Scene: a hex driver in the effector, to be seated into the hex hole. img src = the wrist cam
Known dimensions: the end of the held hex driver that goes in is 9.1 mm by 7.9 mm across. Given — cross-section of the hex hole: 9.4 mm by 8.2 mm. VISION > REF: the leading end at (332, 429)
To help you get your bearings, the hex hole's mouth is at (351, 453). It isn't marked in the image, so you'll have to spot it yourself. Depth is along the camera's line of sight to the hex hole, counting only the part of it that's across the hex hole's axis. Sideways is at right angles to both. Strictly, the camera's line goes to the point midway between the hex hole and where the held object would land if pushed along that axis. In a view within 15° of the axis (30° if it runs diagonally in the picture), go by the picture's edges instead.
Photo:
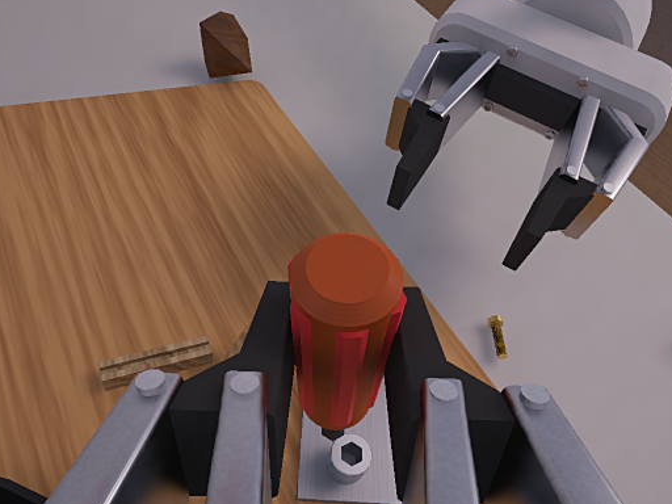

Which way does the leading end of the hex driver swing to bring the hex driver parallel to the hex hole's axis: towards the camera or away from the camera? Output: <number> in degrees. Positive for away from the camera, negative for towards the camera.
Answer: -8.7

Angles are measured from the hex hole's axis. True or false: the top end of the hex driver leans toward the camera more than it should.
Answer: True

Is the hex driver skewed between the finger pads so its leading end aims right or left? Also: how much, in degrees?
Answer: 0.0 degrees

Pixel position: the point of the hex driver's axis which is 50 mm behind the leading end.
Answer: (337, 375)

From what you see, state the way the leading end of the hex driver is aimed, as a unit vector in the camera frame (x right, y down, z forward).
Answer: [-0.05, 0.54, 0.84]

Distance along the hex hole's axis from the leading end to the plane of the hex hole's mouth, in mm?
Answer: 10 mm

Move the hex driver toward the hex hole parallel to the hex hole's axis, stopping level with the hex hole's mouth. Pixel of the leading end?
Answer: (328, 438)

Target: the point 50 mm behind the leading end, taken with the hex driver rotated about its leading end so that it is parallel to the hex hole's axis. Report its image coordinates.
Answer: (366, 363)
